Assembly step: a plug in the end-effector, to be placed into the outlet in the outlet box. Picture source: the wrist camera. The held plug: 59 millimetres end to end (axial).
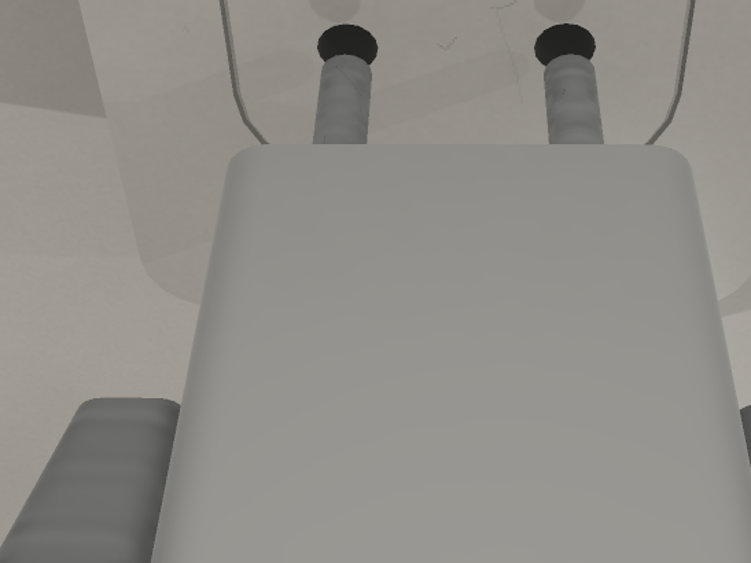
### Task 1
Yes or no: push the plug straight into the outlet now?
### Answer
Yes. It's lined up and straight, so push it straight in.

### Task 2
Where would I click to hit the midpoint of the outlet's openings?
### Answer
(455, 47)

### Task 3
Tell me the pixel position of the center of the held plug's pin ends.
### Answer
(457, 70)

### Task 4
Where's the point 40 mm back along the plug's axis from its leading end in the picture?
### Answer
(458, 488)

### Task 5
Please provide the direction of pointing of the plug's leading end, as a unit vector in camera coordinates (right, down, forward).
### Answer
[0.03, -0.65, 0.76]

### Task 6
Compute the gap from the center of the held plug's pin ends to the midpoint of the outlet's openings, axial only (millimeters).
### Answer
3 mm

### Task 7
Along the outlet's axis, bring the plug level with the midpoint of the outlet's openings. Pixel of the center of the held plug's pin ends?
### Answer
(457, 47)

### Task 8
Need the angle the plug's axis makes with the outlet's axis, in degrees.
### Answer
0°

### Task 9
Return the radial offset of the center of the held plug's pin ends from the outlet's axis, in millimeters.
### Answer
0 mm
